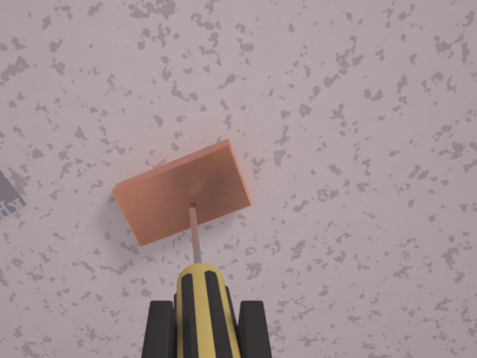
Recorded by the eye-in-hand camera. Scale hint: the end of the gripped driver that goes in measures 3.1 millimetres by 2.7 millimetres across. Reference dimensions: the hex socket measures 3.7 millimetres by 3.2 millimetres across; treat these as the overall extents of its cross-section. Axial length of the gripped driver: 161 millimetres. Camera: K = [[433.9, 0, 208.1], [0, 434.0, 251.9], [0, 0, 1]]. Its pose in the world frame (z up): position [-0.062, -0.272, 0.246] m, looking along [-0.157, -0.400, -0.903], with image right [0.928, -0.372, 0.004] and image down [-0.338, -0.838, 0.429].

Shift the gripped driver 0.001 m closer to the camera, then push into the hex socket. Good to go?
Not yet. That move goes the wrong way. Tilt the gripped driver's rear end 4° left and 2° farther from the camera, pivoting on its tip. Twist it 22° counterclockwise, as seen from its rear end. Shift the gripped driver 0.001 m farther from the camera. Then guide it straight in.

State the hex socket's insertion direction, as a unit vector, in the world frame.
[0.00, 0.00, -1.00]

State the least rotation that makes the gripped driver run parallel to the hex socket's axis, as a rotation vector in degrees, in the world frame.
[0, -4, 0]

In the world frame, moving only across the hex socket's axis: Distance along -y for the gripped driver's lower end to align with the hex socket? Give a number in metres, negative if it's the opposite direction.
0.001

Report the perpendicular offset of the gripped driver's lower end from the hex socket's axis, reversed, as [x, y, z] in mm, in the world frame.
[-0.1, -1.0, 0.0]

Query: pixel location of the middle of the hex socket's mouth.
(193, 204)

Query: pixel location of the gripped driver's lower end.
(192, 209)

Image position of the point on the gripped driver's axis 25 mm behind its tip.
(194, 225)

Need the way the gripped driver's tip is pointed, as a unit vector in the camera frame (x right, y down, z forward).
[-0.07, -0.40, 0.91]

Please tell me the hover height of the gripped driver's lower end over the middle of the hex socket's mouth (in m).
0.011

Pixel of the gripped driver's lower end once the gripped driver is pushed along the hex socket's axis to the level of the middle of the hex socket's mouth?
(192, 202)
